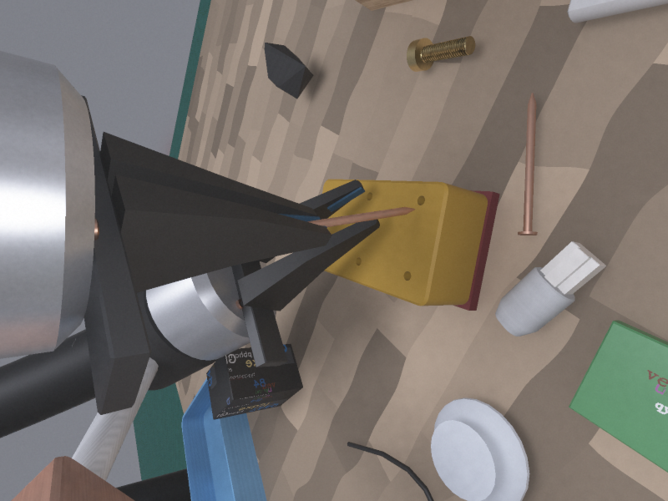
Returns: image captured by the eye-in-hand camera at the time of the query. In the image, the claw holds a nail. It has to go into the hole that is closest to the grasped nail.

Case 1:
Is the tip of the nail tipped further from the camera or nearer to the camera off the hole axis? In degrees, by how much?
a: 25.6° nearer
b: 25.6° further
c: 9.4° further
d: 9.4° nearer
d

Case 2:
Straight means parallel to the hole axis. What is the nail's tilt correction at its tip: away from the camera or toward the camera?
The tip needs 9.4° away from the camera.

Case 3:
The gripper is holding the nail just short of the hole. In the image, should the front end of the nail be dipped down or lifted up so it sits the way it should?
down

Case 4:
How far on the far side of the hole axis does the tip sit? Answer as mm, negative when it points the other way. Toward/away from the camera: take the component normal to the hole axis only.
0.5

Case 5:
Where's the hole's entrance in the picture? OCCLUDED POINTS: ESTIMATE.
(421, 200)

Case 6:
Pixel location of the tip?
(414, 209)

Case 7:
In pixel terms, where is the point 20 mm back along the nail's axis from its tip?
(373, 215)

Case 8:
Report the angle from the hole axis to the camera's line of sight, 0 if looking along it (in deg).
40.9

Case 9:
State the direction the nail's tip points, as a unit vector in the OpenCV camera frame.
[0.90, -0.17, 0.40]

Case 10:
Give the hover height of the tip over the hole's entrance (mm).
1.8

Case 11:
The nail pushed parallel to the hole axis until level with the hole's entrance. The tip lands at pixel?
(417, 209)

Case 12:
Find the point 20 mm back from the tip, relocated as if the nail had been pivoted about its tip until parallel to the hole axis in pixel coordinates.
(380, 201)

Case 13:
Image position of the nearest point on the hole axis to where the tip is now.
(418, 199)
